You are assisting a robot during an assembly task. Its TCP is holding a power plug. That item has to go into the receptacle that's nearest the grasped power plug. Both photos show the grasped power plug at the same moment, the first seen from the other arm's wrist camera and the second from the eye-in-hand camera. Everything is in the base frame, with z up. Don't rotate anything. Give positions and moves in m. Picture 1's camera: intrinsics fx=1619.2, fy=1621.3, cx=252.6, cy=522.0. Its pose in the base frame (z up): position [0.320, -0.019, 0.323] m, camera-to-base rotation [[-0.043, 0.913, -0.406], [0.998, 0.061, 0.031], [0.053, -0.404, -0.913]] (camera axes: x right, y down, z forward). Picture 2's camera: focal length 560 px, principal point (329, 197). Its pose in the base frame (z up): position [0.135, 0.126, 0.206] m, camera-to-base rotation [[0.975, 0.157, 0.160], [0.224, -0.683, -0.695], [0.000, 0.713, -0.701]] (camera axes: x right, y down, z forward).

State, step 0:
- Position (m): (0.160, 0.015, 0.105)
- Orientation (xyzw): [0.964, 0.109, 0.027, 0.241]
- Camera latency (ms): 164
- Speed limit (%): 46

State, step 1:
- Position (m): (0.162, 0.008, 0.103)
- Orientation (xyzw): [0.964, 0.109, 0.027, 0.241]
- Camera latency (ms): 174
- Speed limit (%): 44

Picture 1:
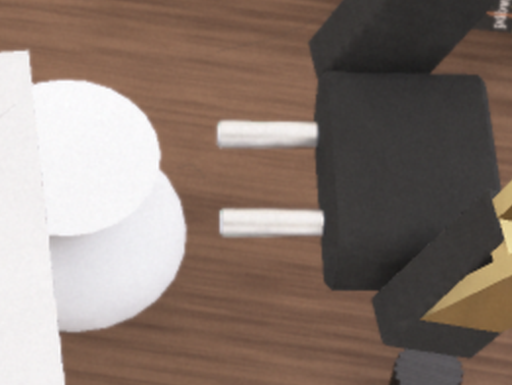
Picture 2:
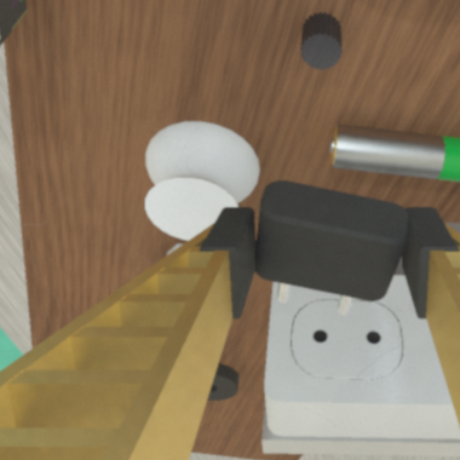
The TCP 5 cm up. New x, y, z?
(0.162, 0.008, 0.153)
